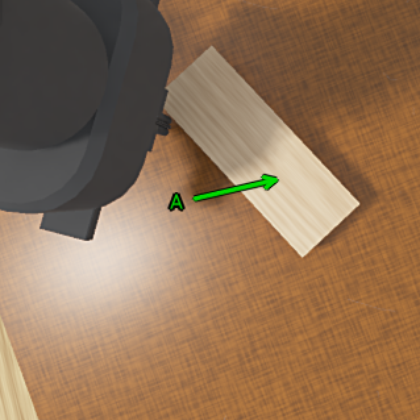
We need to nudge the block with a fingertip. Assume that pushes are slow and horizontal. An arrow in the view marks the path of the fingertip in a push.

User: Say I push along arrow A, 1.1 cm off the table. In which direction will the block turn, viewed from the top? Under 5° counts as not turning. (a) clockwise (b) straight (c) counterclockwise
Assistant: c
